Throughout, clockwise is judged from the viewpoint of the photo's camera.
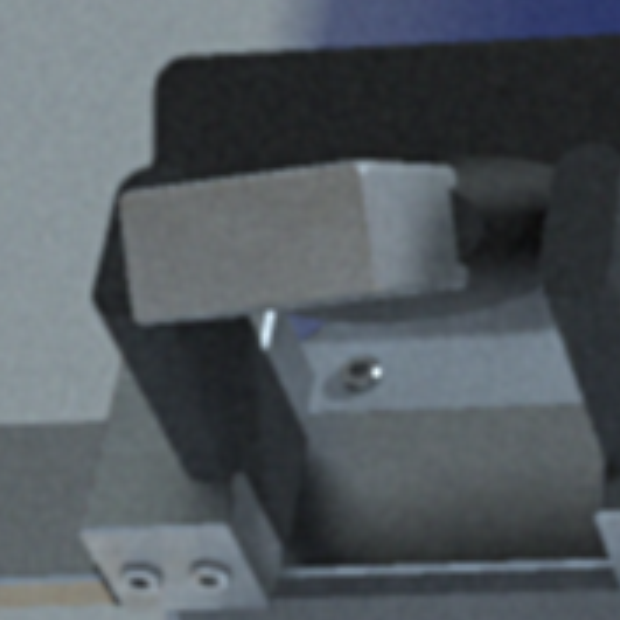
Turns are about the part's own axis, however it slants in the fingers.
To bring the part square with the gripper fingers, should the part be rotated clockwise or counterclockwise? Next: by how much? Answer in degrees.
Clockwise, 5°
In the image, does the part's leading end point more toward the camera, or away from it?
Toward
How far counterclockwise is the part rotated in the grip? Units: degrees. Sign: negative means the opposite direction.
5
